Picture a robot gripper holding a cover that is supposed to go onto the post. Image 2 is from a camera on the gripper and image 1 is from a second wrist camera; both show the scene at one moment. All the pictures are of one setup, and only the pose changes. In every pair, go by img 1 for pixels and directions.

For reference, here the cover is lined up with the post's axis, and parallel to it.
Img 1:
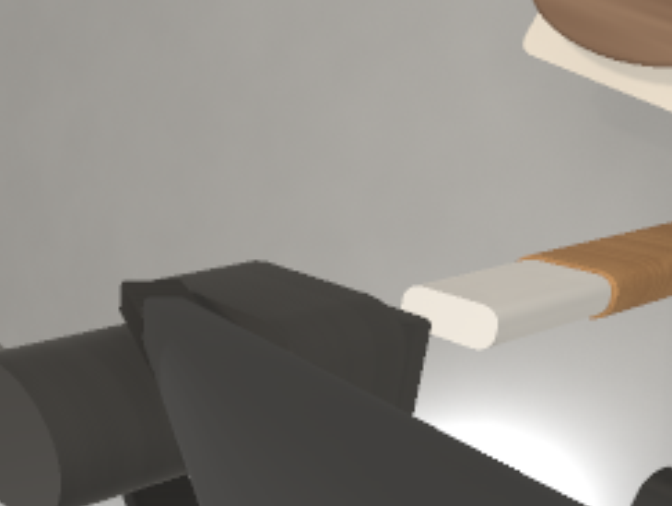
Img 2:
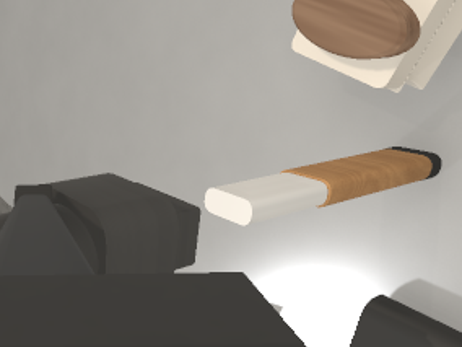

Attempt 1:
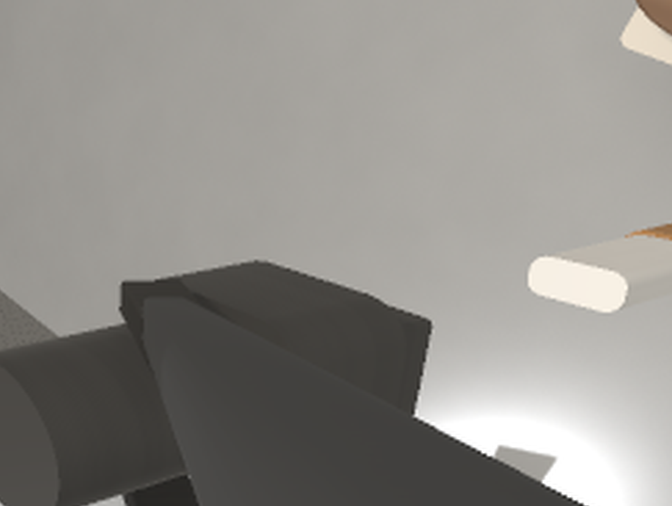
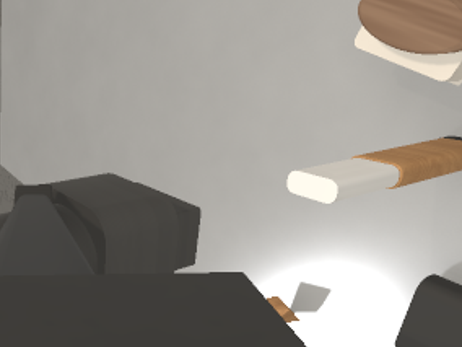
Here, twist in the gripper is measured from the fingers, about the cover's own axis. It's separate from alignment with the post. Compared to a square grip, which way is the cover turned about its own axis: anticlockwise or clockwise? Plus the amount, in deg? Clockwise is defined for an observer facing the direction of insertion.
0°
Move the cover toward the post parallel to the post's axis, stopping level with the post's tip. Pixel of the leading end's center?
[574, 284]

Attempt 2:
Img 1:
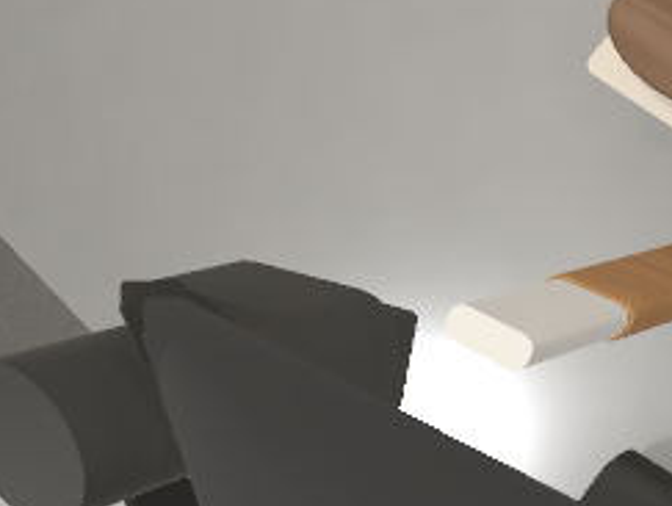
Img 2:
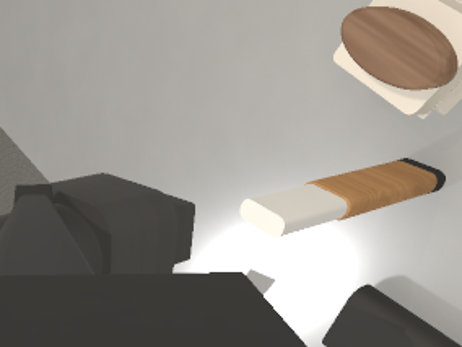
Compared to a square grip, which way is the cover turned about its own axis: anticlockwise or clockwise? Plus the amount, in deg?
1° anticlockwise
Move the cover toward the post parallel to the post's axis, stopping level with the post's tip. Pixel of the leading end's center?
[512, 290]

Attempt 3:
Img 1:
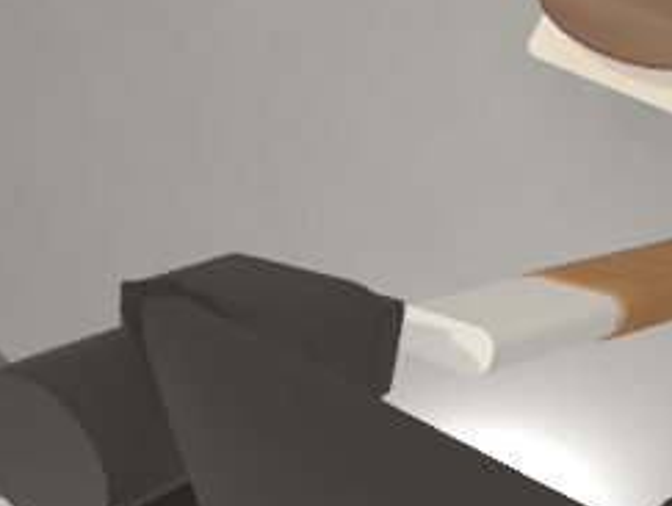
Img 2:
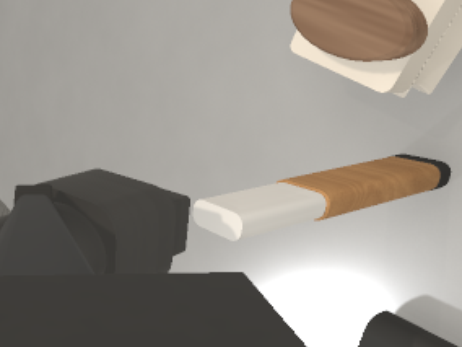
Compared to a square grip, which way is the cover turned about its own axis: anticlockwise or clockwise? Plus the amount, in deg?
0°
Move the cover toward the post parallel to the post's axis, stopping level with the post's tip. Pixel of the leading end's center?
[375, 314]
